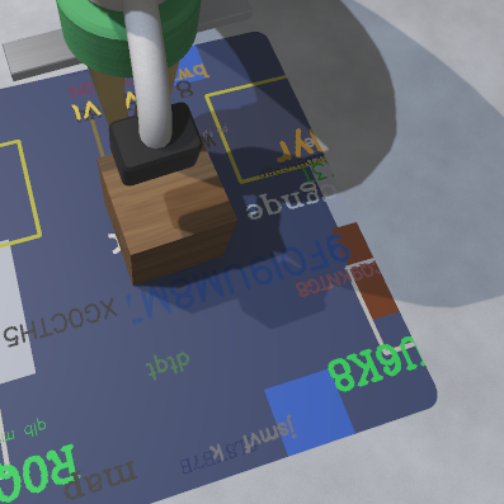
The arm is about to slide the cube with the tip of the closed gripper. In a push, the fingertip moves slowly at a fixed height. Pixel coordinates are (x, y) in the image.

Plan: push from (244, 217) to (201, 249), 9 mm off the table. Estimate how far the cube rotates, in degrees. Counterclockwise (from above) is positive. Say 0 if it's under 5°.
-28
